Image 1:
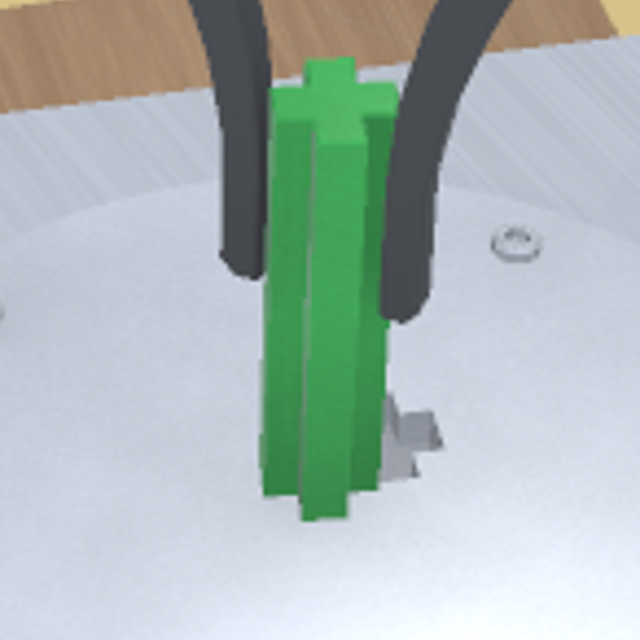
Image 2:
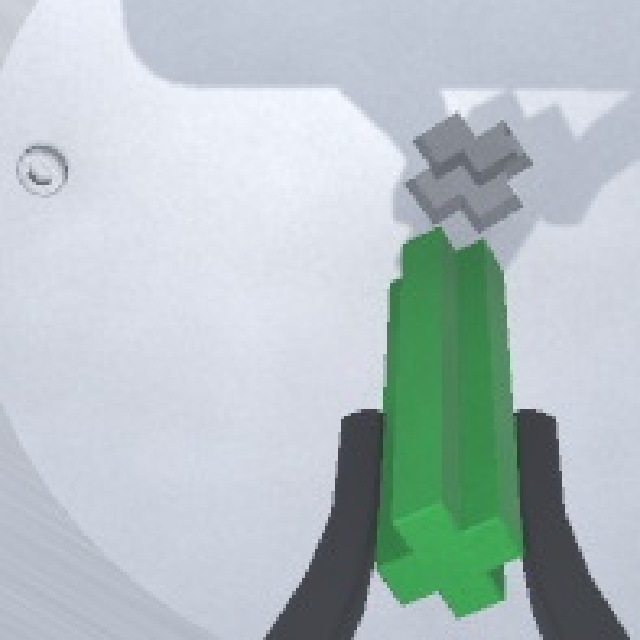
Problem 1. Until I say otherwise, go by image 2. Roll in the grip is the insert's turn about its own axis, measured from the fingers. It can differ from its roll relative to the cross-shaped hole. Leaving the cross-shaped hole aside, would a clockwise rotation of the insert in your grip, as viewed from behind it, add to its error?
No
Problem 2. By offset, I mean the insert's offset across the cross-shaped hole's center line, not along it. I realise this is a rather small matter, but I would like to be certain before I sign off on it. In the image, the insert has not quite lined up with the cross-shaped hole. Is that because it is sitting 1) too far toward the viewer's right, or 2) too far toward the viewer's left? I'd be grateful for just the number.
2
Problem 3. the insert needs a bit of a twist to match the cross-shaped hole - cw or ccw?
ccw
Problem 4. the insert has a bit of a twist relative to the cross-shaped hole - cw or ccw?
cw
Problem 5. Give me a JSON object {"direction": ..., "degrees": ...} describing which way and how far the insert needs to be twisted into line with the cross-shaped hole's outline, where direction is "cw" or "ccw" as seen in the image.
{"direction": "ccw", "degrees": 6}
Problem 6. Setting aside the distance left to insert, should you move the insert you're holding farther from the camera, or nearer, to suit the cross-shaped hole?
Nearer
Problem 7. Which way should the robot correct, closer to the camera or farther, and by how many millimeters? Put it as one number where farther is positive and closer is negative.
-11 mm
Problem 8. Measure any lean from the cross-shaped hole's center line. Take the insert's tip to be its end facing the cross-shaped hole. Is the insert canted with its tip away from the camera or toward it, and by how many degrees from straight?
Tip toward the camera, 2°
